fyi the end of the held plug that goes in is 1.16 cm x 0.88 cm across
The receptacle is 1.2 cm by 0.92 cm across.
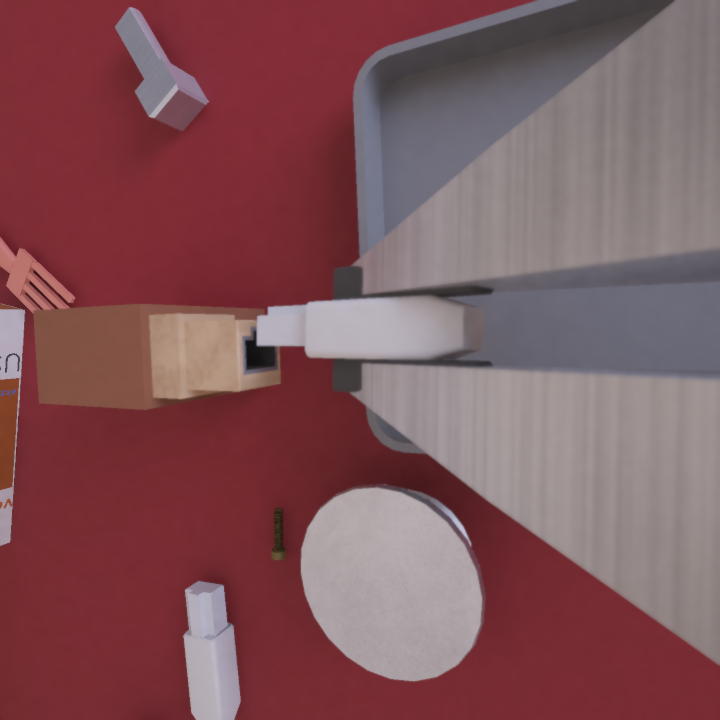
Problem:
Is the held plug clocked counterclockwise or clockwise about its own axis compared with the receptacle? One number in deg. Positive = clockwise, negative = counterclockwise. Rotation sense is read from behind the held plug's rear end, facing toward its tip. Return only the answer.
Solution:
3
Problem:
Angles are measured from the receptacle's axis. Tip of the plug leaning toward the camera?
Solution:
No
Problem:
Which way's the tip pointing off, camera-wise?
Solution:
Away from the camera.
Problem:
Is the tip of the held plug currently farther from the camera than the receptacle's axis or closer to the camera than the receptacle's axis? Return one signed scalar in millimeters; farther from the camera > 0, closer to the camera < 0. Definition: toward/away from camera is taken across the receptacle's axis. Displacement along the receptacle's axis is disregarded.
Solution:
-2.3
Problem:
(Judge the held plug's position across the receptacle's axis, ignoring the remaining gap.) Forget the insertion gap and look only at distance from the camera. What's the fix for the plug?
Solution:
Move it away from the camera.
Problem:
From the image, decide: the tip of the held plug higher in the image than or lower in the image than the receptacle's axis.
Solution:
Higher
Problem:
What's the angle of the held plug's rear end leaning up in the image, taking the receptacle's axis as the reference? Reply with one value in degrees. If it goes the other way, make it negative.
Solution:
-1
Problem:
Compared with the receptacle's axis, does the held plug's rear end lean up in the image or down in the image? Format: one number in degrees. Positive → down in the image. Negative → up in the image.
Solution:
1
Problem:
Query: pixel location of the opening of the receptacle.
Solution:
(260, 353)
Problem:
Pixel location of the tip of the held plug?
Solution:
(274, 331)
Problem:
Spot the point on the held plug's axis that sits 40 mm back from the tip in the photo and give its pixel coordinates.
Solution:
(428, 329)
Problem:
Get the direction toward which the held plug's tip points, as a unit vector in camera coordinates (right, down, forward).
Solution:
[-0.82, -0.02, 0.57]
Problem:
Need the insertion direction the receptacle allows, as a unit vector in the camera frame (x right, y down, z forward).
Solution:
[-0.90, 0.00, 0.43]
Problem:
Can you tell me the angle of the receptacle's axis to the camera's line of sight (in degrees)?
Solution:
54 degrees
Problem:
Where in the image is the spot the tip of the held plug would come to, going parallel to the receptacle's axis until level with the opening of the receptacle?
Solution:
(254, 331)
